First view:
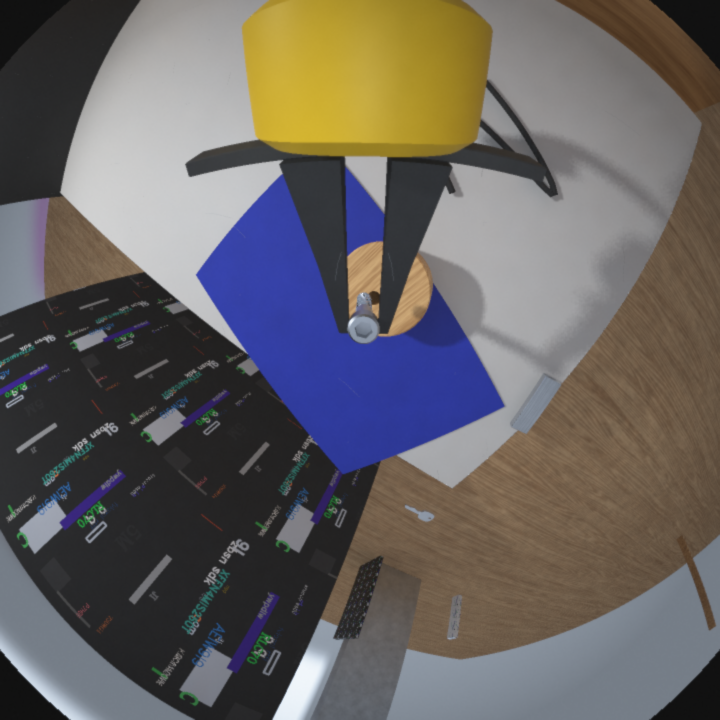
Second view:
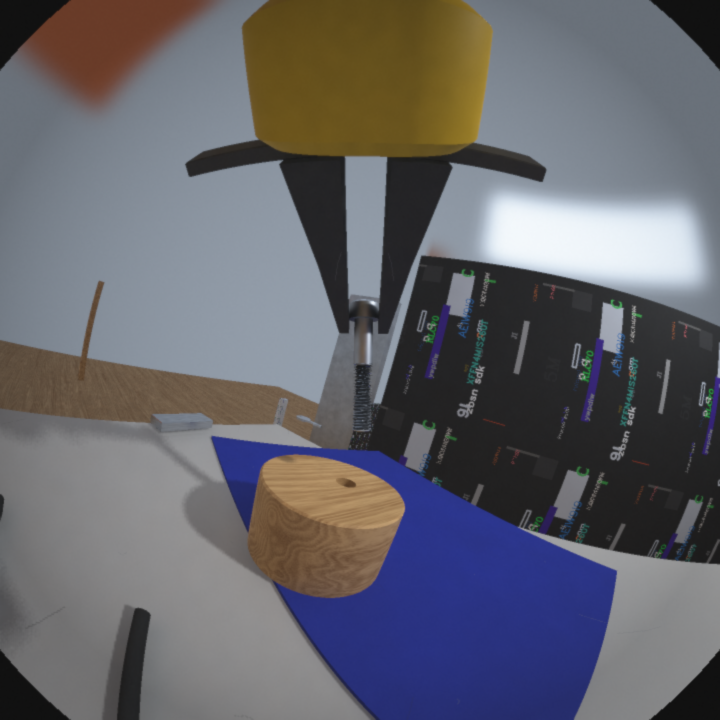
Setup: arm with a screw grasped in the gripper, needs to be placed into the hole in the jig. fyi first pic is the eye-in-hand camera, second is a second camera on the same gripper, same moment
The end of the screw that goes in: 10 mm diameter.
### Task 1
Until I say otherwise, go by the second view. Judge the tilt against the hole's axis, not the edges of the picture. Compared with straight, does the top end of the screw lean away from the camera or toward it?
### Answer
away
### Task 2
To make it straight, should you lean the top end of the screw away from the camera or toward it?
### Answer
toward
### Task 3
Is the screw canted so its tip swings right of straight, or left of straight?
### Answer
Right
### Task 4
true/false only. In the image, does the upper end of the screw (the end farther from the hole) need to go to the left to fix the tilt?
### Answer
false
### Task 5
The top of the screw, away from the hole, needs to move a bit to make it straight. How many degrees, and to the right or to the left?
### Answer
15° to the right
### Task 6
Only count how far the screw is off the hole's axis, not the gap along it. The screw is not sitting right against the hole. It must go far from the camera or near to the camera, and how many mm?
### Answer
Far from the camera, by 4.8 mm.
